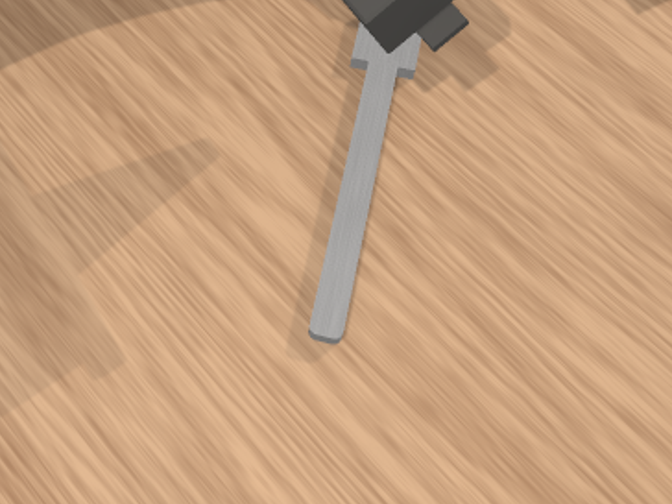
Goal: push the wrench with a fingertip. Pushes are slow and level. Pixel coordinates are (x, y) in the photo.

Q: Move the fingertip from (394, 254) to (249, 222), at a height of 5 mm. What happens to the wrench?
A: It slides, and turns clockwise by about 35° (seen from above).
